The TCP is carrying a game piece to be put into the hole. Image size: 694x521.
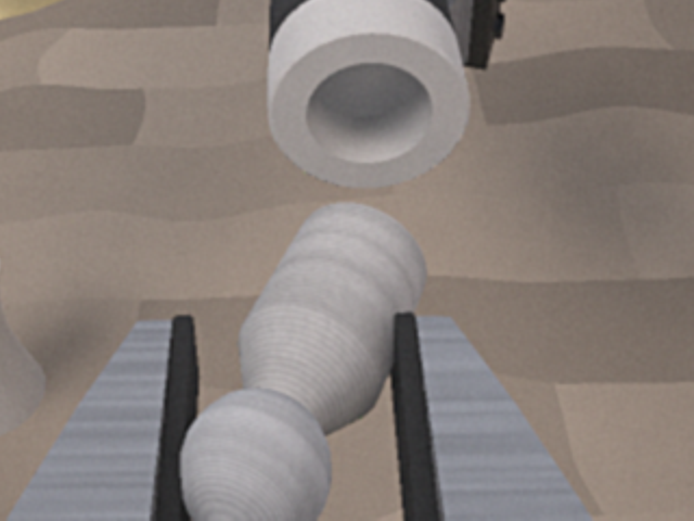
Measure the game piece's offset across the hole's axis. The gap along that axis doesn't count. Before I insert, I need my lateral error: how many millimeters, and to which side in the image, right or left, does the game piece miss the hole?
2.2 mm, left
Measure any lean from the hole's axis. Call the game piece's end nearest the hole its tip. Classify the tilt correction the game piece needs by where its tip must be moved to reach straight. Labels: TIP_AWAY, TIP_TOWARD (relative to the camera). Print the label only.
TIP_TOWARD
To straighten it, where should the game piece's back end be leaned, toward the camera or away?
It should be leaned away from the camera.
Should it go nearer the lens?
No
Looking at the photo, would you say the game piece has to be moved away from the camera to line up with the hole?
Yes
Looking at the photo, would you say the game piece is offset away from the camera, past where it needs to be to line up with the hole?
No
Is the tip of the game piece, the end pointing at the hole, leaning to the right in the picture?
Yes
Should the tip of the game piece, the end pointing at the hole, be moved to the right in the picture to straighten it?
No
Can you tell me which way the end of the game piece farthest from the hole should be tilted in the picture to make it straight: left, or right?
Right
